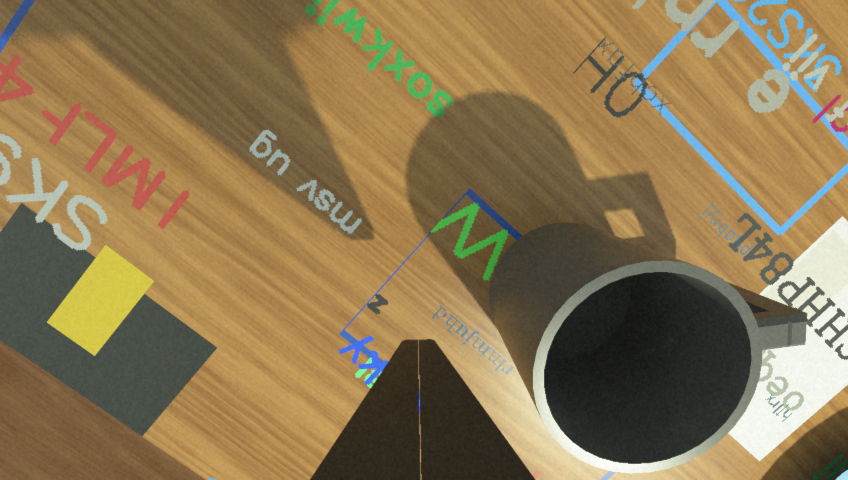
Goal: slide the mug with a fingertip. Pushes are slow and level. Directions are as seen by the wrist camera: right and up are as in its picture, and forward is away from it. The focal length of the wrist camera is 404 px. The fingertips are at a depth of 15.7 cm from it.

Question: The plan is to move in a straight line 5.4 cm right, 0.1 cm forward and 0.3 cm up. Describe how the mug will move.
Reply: It slides along with almost no turn.

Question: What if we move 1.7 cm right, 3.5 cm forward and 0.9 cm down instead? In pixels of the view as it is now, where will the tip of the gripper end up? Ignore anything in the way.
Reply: (455, 343)

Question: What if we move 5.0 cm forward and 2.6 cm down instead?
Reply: (419, 369)

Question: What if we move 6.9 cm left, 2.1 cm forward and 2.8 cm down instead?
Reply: (263, 394)

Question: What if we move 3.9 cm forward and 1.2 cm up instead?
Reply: (419, 298)
